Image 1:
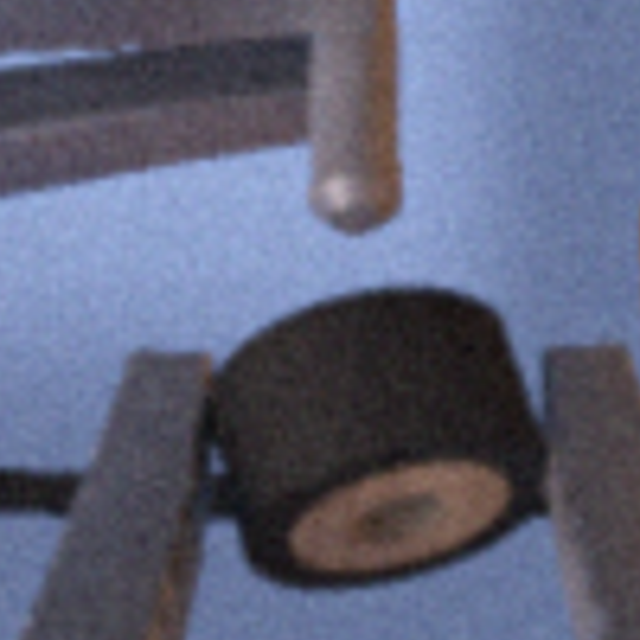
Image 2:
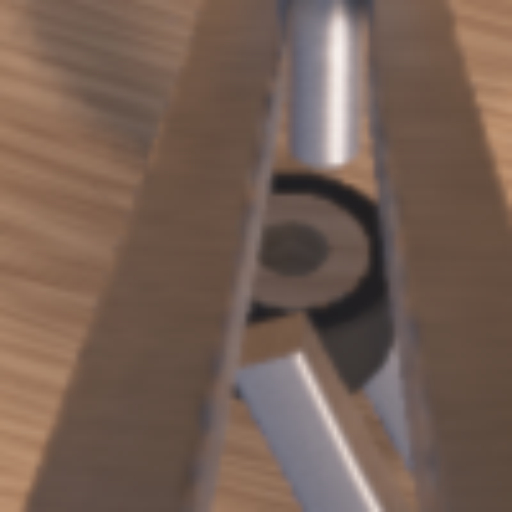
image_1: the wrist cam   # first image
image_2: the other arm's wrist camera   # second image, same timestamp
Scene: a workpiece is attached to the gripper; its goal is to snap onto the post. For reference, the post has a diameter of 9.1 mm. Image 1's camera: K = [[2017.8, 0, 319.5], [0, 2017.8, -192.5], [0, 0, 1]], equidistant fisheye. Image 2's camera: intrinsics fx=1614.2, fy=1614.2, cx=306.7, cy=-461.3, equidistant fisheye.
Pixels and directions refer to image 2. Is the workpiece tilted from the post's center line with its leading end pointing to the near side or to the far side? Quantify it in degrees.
near side, 14 degrees
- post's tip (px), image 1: [355, 220]
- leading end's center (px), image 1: [355, 366]
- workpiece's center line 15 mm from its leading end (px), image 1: [396, 505]
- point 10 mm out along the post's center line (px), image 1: [355, 306]
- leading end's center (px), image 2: [291, 248]
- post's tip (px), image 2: [324, 158]
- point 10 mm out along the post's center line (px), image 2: [323, 223]
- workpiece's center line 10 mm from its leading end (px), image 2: [288, 295]
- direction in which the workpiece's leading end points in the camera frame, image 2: [0.04, -0.90, -0.43]
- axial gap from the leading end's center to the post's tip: 14.2 mm
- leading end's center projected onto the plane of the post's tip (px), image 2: [292, 157]
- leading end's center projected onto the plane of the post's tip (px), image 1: [355, 244]
